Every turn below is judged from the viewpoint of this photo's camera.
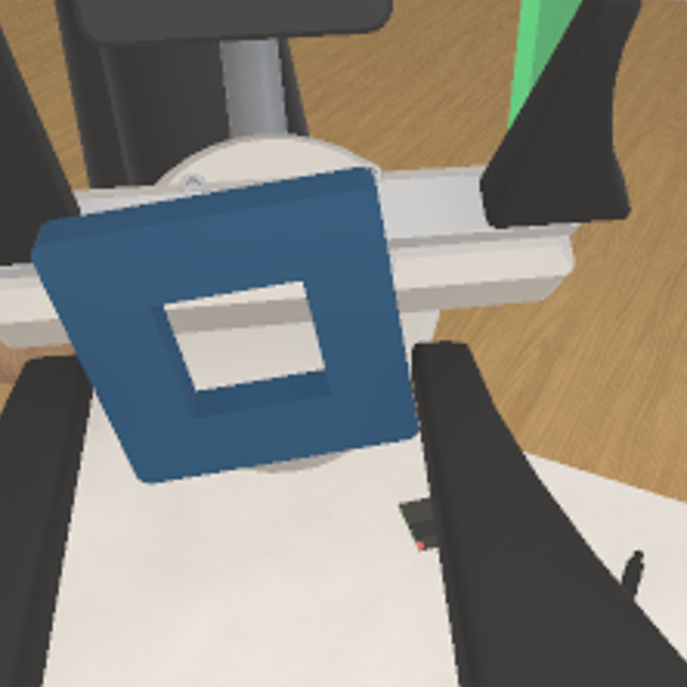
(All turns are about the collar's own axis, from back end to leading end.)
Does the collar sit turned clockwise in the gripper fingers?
No
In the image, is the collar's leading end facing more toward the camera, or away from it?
Away
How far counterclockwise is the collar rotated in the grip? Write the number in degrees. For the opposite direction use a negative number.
10
